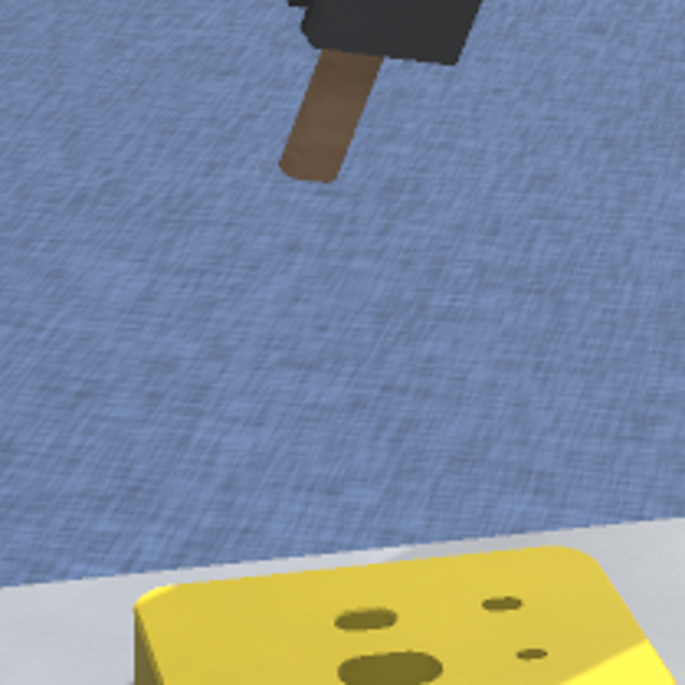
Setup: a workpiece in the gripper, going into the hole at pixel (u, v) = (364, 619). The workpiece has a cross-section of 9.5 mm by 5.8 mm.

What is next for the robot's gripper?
Tilt the workpiece's rear end 18° left and 11° away from the camera, pivoting on its lower end. Twist it 6° clockwise, as seen from its rear end. Shift the workpiece 9 mm right and 2 mm away from the camera. Then guide it straight in.

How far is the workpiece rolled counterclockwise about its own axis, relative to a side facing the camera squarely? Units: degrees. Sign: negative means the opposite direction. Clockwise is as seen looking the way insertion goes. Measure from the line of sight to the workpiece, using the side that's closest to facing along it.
28

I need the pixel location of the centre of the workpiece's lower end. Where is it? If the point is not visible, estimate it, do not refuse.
(307, 171)

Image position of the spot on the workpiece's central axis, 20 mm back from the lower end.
(349, 62)

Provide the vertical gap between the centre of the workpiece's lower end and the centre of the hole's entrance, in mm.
78 mm

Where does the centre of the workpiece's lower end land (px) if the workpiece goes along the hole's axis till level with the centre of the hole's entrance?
(306, 625)

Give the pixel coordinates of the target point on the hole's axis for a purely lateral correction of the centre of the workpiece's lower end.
(370, 166)
